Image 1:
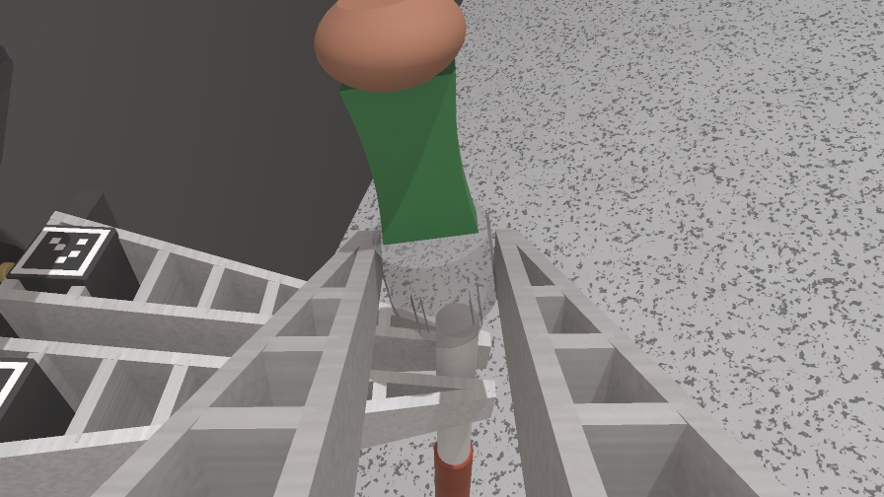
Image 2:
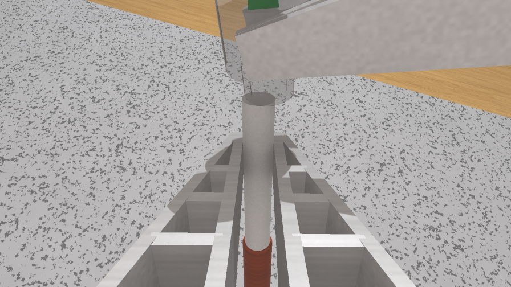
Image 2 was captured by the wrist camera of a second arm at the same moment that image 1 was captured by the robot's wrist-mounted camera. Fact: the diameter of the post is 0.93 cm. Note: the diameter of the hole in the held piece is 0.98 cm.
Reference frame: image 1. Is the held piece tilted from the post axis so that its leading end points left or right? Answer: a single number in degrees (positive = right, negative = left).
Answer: 9

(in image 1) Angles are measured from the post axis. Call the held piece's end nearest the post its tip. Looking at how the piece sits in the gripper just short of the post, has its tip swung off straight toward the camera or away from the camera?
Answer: Its tip has swung 4° toward the camera.

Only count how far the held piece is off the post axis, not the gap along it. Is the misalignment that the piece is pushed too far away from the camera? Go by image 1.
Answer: No

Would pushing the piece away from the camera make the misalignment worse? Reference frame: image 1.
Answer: No

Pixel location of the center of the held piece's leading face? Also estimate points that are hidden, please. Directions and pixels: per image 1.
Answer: [450, 323]

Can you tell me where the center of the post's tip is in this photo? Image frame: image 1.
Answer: [457, 320]

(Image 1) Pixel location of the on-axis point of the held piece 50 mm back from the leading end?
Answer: [401, 91]

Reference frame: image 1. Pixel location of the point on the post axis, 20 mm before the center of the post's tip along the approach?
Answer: [459, 252]

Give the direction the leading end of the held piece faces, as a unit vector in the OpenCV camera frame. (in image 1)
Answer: [0.15, 0.76, 0.63]

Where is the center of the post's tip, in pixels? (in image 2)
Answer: [258, 98]

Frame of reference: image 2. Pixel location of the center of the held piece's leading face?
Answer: [269, 92]

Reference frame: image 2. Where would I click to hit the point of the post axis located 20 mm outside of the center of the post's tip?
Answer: [259, 22]

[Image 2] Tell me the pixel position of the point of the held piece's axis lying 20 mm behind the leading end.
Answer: [264, 17]

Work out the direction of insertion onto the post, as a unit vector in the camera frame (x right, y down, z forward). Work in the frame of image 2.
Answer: [0.00, 0.84, 0.55]

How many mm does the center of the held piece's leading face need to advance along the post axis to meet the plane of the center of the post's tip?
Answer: 2.5 mm

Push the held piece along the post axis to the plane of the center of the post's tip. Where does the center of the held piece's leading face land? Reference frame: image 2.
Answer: [268, 100]

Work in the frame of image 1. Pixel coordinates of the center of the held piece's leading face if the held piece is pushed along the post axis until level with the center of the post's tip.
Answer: [450, 330]

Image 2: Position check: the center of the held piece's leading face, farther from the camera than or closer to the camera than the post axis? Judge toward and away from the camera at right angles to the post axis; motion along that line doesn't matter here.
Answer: closer

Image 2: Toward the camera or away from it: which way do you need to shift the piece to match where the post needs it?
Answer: Away

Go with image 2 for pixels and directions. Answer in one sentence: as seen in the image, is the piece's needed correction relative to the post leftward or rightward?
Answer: Its needed correction is leftward.

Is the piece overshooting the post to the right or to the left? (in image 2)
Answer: right
